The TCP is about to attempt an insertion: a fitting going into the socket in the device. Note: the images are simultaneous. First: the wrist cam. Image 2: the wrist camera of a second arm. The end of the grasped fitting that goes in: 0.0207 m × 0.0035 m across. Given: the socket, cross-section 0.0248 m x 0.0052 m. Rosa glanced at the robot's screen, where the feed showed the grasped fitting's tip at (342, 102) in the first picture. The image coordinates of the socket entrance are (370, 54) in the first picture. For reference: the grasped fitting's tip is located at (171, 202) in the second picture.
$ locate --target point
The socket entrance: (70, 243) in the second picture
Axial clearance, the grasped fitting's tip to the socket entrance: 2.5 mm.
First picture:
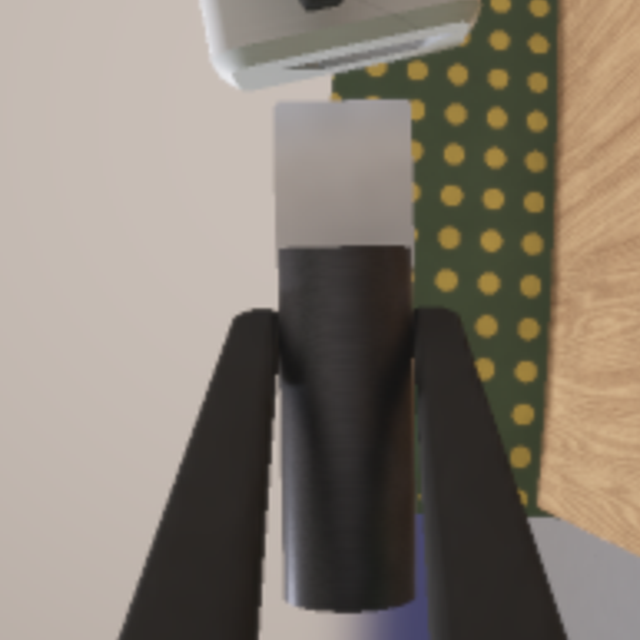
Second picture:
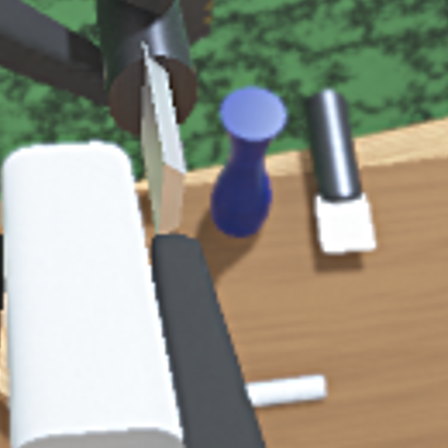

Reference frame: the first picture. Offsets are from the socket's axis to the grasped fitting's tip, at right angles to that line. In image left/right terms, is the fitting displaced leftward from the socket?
Yes

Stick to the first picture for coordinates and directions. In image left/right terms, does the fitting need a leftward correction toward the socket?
No

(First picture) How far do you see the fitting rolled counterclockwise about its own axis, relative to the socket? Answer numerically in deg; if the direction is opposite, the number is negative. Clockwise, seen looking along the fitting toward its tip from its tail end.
-1

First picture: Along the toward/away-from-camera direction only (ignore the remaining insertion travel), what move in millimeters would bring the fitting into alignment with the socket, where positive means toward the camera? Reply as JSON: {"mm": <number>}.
{"mm": 15.9}

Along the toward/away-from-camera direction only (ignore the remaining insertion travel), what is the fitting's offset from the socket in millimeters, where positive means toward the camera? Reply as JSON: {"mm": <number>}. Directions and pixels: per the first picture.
{"mm": -15.9}
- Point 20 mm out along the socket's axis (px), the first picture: (402, 196)
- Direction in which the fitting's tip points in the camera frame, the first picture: [-0.02, -0.98, 0.18]
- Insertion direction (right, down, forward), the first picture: [-0.21, -0.96, 0.18]
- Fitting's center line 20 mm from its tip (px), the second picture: (155, 108)
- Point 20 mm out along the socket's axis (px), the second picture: (61, 163)
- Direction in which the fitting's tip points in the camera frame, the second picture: [0.09, 0.68, -0.73]
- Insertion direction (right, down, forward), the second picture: [0.10, 0.53, -0.85]
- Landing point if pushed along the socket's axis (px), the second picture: (174, 212)
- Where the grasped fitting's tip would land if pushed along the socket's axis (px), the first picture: (338, 86)

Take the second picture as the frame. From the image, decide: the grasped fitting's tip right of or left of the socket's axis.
Right

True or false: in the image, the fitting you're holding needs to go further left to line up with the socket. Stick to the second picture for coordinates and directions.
True
